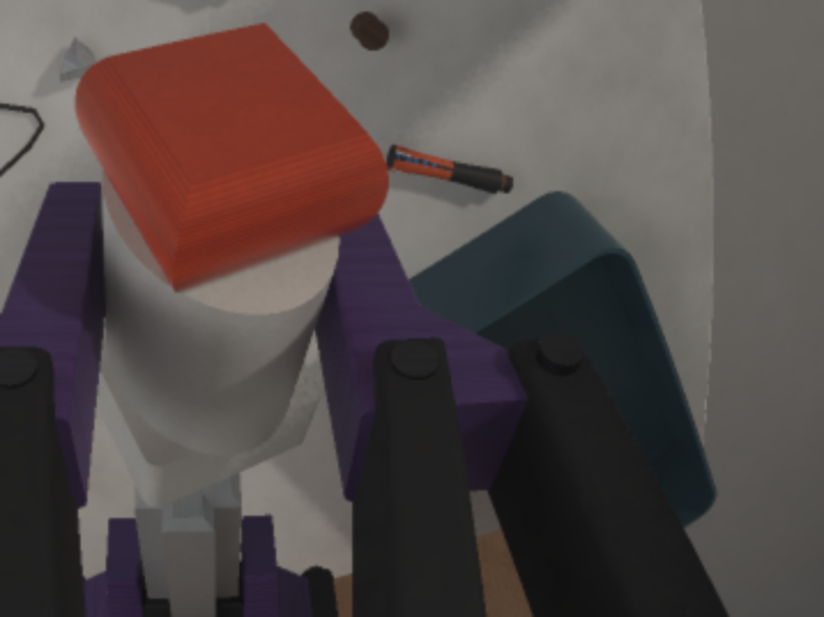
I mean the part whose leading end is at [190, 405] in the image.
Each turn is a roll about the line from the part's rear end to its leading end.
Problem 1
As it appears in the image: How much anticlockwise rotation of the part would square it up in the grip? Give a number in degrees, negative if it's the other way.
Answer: -26

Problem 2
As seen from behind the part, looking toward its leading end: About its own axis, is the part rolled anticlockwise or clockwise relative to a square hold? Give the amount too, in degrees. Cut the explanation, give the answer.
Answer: anticlockwise, 26°

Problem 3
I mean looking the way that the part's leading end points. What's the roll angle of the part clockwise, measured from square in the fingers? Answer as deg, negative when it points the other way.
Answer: -26

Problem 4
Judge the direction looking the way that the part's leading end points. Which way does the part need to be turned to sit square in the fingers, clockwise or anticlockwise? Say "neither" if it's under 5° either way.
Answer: clockwise
